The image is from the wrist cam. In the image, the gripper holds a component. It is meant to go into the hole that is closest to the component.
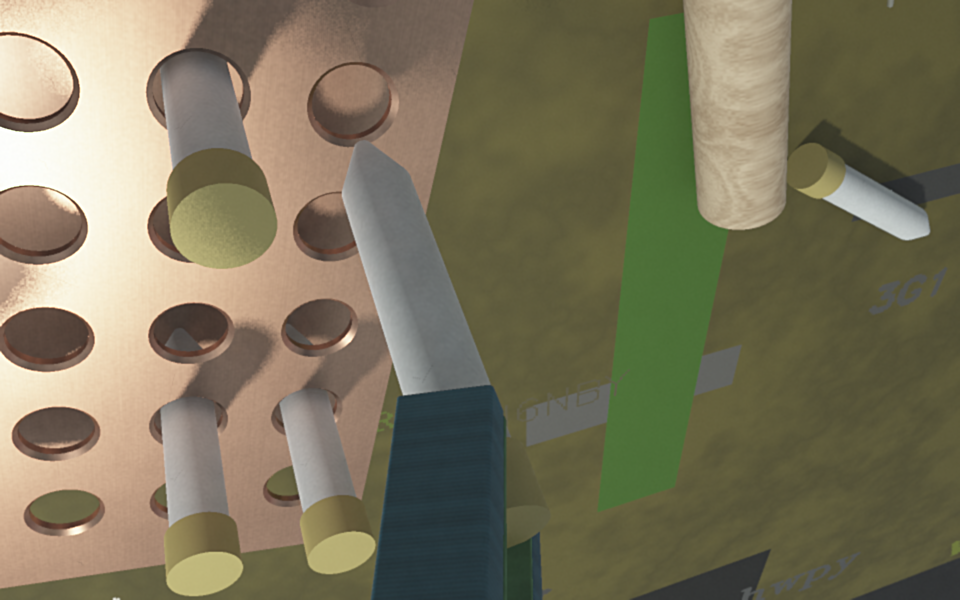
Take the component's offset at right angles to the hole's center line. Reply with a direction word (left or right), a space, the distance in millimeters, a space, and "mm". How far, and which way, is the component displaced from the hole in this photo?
left 1.5 mm
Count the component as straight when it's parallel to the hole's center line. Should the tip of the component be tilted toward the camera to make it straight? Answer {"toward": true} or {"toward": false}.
{"toward": false}
